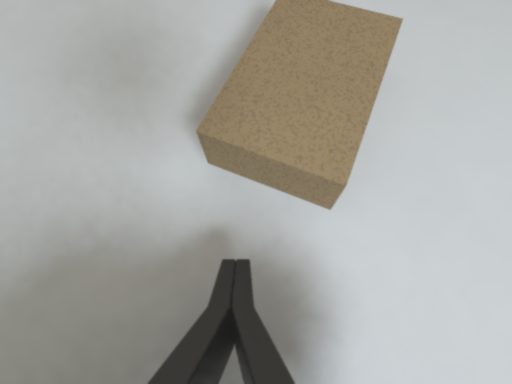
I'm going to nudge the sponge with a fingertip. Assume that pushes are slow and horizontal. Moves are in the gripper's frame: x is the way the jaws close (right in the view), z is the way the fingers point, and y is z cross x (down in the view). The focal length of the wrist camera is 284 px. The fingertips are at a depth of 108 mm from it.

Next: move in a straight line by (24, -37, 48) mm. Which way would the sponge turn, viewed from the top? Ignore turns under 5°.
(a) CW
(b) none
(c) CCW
b
